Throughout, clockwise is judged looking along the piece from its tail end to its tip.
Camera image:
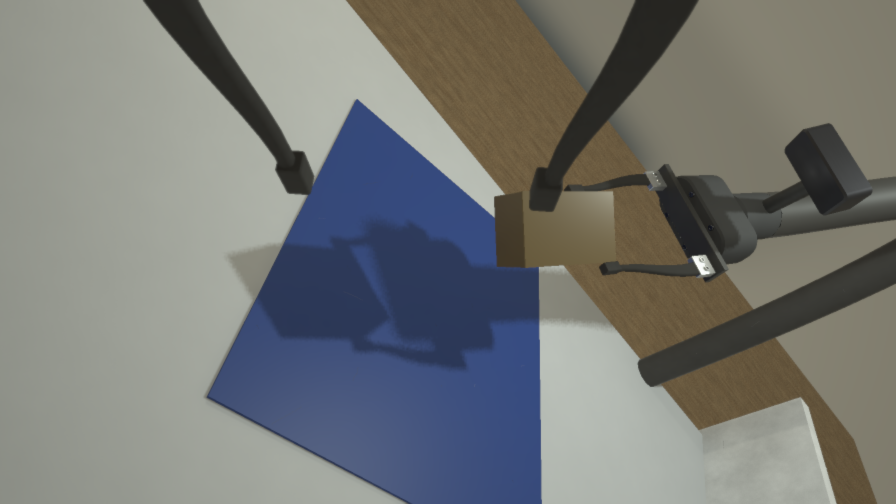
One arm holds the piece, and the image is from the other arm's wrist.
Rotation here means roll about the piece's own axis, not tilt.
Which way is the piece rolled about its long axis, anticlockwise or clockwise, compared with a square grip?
Anticlockwise
